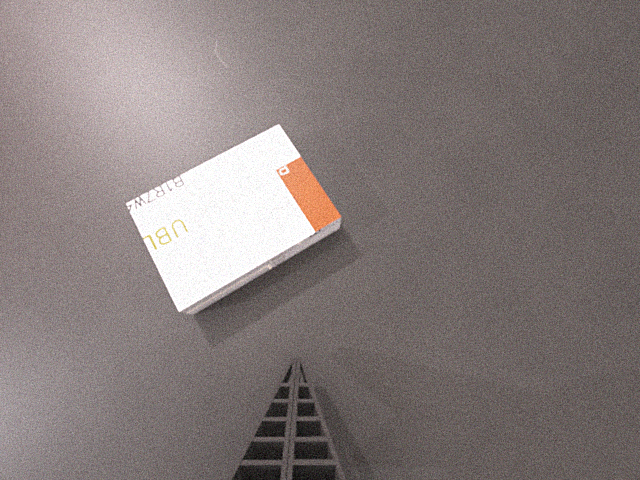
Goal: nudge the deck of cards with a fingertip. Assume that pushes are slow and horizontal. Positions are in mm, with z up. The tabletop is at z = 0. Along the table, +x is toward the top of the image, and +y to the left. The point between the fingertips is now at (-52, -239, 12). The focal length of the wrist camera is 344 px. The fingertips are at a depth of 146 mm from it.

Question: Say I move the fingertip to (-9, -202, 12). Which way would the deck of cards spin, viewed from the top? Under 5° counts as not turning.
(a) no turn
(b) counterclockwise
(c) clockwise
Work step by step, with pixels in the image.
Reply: The push goes from (296, 361) to (218, 262).
In the image, it goes mostly up.
The center of mass is at (237, 216).
The push's line passes left of the center of mass.
Pushing up, left of the center of mass, turns it clockwise.
Answer: c
